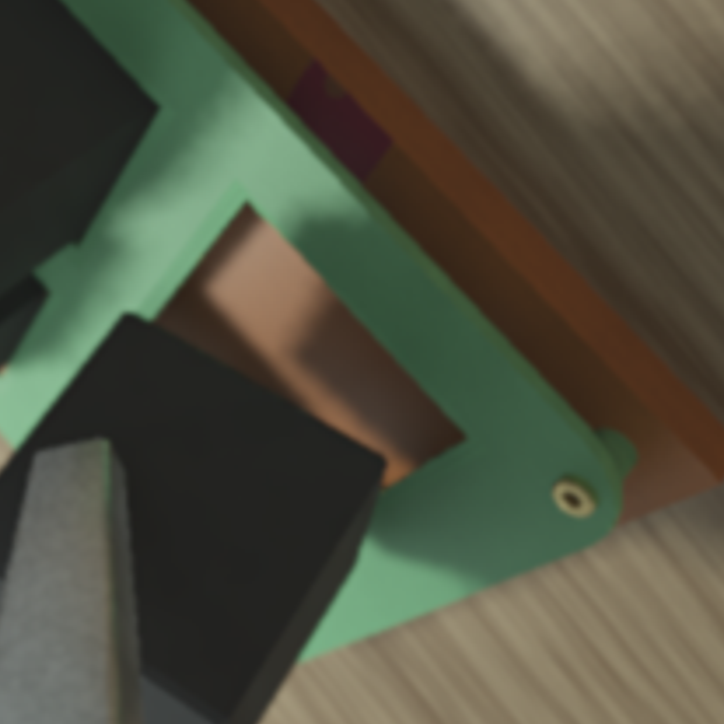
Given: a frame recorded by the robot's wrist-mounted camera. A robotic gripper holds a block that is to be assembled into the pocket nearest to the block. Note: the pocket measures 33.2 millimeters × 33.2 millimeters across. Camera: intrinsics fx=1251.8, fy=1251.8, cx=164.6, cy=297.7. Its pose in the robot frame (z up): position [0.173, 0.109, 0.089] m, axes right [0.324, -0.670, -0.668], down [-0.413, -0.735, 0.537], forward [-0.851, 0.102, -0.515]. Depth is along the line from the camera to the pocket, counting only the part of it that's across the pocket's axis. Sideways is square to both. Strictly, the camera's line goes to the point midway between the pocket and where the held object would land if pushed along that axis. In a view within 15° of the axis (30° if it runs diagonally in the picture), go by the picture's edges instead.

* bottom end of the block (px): (251, 439)
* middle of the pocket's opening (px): (285, 379)
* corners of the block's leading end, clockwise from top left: (137, 312), (383, 454), (354, 552), (148, 428)
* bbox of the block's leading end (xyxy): [137, 312, 383, 552]
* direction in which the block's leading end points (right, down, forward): [0.56, -0.73, 0.40]
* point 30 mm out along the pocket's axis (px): (101, 549)
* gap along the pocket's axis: 6.8 mm
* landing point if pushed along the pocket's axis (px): (289, 404)

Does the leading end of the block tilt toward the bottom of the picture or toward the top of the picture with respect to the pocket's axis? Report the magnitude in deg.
up, 11 degrees

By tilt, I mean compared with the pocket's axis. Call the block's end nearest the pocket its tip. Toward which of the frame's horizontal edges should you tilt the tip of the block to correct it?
Toward the bottom edge

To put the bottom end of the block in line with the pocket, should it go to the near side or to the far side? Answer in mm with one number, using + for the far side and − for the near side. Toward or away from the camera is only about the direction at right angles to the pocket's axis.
-3.0

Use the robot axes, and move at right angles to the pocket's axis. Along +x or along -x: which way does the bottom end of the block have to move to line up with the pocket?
+x

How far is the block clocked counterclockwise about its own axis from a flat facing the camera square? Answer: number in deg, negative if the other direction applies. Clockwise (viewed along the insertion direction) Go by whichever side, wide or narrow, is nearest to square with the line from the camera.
+12

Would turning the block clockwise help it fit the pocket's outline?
Yes.

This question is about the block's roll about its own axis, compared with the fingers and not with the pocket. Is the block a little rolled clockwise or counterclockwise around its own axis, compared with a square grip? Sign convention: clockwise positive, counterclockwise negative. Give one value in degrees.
+21

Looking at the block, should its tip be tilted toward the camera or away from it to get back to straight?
away

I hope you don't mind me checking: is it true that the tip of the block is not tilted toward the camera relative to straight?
No

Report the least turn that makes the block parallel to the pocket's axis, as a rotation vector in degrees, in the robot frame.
[-12, 8, 0]

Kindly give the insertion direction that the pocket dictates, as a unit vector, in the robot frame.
[0.00, 0.00, -1.00]
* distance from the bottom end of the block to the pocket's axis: 3.8 mm
